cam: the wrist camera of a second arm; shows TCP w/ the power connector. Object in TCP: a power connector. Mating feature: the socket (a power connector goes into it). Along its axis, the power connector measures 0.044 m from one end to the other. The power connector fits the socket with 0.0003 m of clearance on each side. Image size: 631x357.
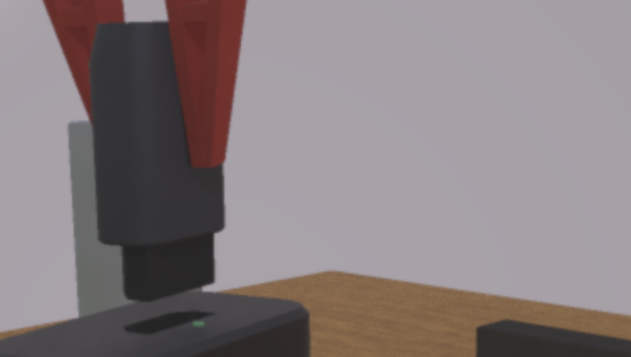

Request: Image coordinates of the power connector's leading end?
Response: (165, 291)

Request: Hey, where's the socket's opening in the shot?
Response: (166, 321)

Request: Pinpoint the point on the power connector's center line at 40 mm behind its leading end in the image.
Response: (155, 48)

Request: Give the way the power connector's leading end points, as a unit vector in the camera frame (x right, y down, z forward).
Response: [0.03, 0.97, 0.25]

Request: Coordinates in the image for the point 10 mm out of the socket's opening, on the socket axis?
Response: (163, 263)

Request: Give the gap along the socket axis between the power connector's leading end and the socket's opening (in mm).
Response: 5.3 mm

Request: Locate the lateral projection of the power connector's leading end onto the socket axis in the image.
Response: (164, 291)

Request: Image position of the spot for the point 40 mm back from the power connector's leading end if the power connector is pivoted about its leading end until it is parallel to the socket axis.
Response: (155, 48)

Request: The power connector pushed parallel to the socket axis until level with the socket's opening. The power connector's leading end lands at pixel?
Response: (166, 321)
